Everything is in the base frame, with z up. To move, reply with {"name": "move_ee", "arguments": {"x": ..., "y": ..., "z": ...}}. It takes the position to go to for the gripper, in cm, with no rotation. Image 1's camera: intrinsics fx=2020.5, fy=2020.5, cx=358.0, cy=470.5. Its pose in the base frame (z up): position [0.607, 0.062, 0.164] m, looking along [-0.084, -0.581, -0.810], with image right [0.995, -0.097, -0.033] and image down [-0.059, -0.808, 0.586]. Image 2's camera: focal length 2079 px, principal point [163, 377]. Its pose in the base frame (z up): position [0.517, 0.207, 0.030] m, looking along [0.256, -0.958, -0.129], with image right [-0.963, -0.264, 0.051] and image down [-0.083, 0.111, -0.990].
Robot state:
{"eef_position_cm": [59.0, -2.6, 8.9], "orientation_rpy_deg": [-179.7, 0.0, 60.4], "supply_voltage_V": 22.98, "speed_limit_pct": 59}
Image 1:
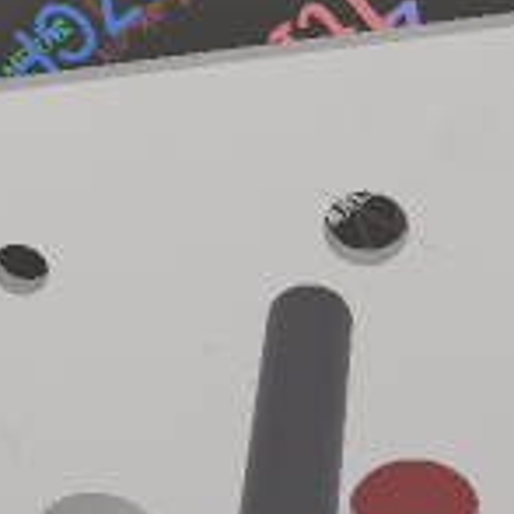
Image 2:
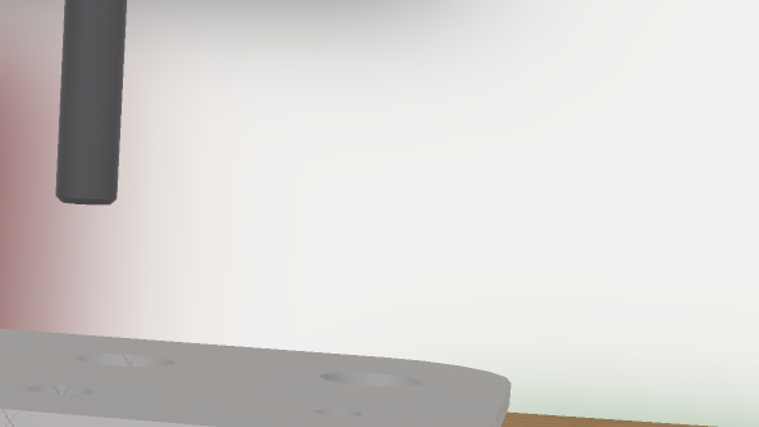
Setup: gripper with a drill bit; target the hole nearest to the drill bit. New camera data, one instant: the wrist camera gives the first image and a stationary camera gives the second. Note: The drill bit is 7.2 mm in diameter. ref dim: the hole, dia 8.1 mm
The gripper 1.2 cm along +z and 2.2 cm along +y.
{"name": "move_ee", "arguments": {"x": 59.0, "y": -0.4, "z": 10.1}}
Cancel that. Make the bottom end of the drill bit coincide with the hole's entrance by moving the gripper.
{"name": "move_ee", "arguments": {"x": 59.4, "y": -3.1, "z": 6.6}}
